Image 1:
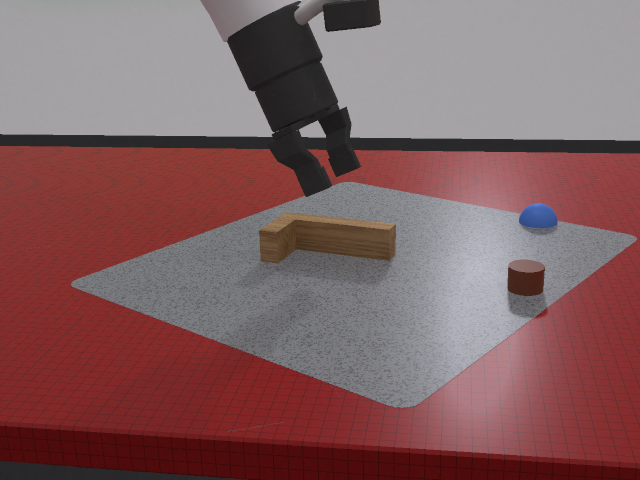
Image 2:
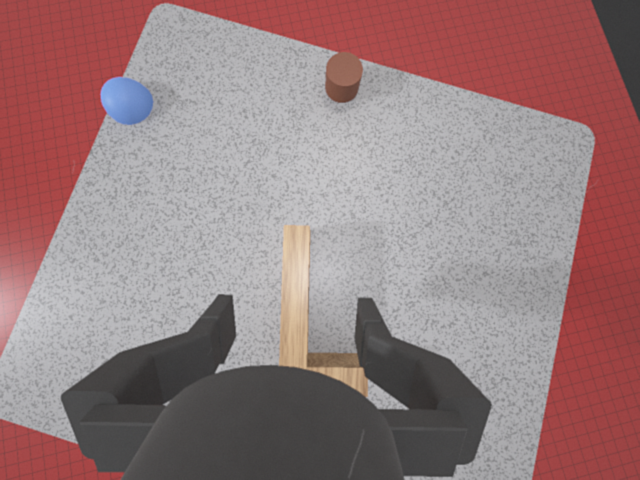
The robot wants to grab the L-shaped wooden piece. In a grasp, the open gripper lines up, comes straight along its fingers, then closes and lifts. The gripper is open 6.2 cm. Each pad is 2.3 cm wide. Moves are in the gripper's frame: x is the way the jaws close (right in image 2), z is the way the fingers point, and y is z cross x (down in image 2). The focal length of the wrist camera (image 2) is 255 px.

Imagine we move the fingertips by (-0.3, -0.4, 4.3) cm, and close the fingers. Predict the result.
It's held firmly, and lifts cleanly.

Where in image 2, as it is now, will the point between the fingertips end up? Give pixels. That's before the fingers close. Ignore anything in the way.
(296, 273)

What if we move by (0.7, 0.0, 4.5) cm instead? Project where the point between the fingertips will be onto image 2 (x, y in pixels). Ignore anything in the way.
(311, 277)

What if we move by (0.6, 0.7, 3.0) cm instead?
(308, 297)

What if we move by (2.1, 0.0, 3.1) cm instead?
(333, 288)

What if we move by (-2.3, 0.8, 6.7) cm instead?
(273, 273)

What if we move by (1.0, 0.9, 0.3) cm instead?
(314, 328)

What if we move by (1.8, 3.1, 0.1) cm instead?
(328, 364)

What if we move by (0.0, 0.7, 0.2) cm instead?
(296, 325)

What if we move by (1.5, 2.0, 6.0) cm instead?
(322, 292)
